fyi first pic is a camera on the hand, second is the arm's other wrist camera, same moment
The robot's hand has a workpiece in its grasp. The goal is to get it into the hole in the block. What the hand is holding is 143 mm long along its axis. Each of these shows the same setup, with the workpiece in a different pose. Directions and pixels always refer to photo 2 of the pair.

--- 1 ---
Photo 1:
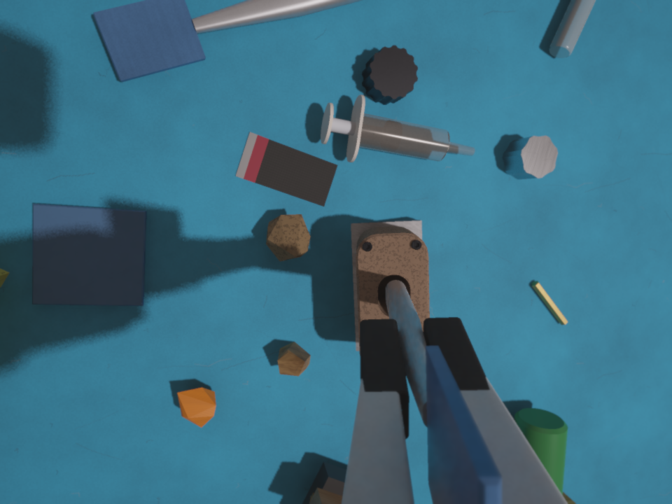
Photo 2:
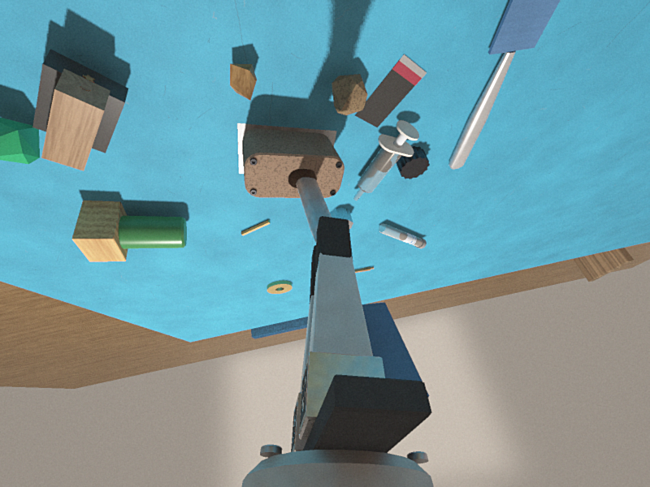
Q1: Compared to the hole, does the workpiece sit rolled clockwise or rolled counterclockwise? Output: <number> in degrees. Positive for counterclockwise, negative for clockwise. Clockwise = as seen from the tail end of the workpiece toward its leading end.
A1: 0.0
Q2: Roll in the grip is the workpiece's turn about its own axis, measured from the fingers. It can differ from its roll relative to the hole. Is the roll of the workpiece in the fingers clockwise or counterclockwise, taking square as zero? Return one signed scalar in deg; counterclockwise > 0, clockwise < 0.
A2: 0.0
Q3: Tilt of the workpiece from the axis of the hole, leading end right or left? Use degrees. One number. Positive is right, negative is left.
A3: 0.2
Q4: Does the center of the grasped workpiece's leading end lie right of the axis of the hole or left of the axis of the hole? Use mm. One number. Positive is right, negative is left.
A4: 1.4
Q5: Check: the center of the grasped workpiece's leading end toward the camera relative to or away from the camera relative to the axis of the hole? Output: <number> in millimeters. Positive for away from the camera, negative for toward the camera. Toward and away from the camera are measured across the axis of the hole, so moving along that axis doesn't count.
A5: 1.0
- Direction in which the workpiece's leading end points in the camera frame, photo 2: [-0.23, -0.67, 0.71]

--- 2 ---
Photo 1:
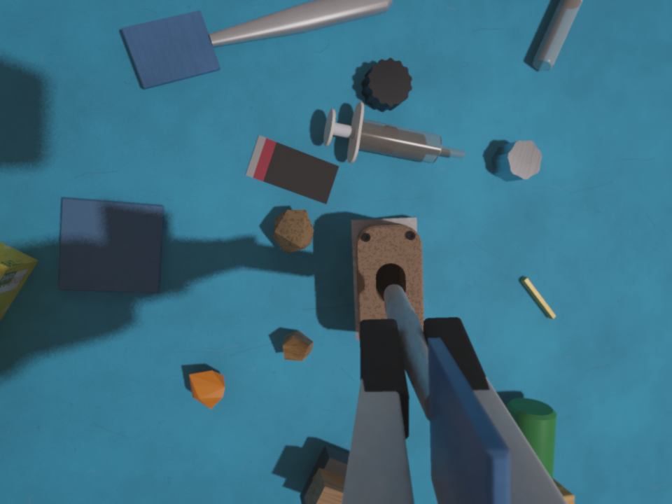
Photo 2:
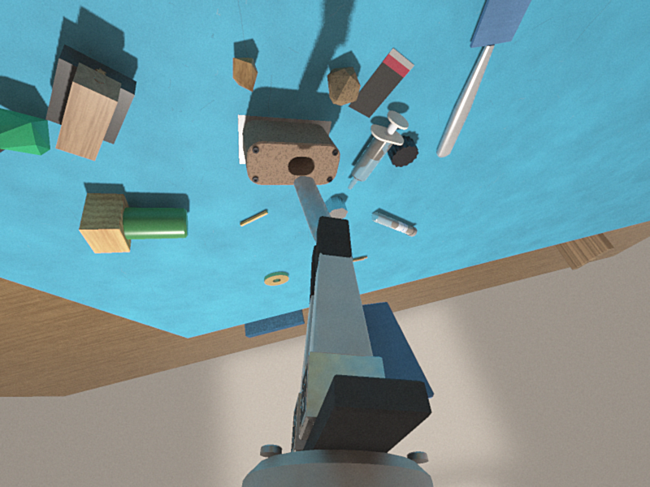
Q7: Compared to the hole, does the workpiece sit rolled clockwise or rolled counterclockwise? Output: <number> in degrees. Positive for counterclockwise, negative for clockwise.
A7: 0.0
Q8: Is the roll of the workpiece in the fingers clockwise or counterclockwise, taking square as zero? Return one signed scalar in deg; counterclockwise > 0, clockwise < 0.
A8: 0.0
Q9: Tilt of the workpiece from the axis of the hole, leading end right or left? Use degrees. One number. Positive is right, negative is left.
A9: 0.9
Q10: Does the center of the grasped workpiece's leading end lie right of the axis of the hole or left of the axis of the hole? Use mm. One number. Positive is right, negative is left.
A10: -3.0
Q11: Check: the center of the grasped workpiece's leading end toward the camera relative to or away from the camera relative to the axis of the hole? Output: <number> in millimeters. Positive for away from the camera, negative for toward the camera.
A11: -1.9
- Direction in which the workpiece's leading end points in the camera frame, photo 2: [-0.27, -0.67, 0.69]

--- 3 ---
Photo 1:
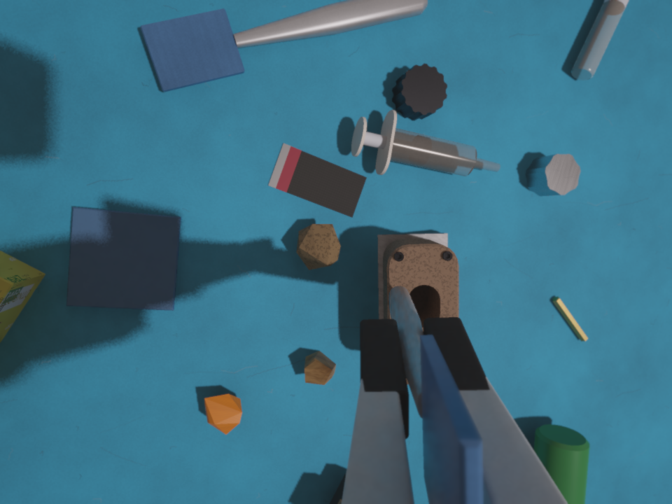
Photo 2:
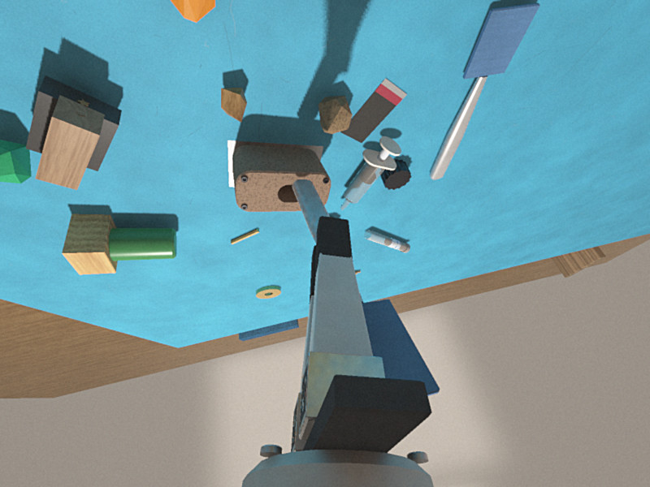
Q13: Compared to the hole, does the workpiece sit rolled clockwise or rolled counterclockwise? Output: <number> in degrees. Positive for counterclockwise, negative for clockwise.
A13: 1.2
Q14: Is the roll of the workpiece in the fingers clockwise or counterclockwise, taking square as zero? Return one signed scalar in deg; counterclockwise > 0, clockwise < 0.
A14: 0.0
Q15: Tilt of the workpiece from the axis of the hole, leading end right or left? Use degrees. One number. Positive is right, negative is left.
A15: -0.6
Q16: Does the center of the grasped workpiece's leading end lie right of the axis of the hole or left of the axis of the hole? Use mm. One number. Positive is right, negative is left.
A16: 9.1
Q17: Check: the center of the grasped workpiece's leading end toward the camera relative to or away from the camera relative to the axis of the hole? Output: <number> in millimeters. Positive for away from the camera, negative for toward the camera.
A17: -9.1
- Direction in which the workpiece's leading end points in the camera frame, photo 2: [-0.28, -0.65, 0.71]

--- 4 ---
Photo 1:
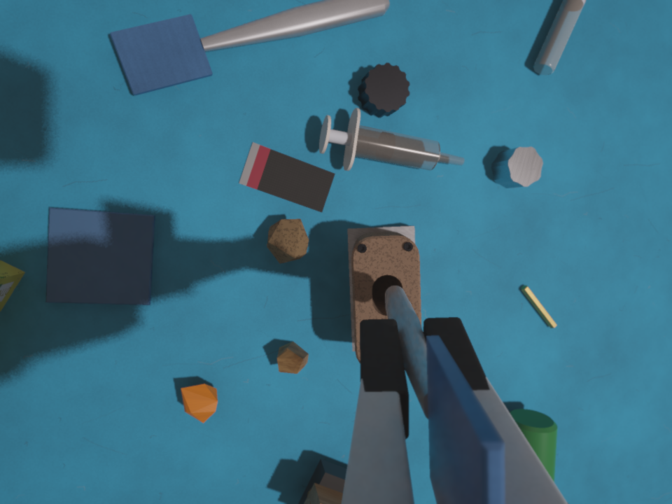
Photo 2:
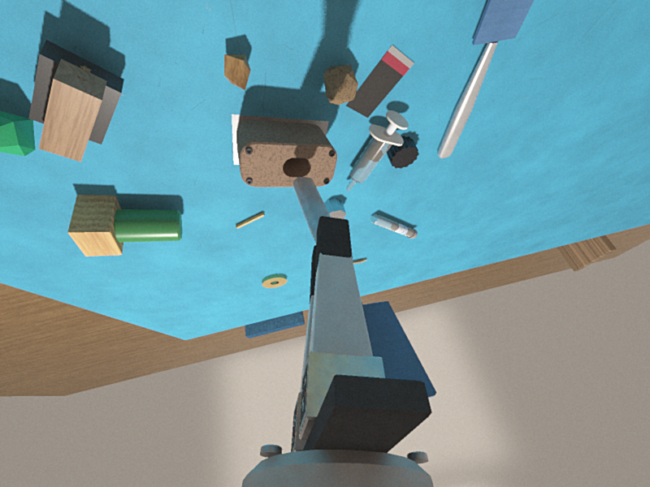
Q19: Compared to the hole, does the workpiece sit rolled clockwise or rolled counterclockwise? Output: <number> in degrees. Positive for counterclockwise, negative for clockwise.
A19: 0.0
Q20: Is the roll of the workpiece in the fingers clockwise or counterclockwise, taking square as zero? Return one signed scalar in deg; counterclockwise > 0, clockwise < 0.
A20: 0.0
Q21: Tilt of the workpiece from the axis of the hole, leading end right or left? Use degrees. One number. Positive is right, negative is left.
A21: 0.0
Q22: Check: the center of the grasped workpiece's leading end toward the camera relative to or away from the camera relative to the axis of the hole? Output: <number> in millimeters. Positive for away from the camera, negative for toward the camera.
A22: 2.4
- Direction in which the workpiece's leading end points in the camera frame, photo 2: [-0.28, -0.67, 0.69]
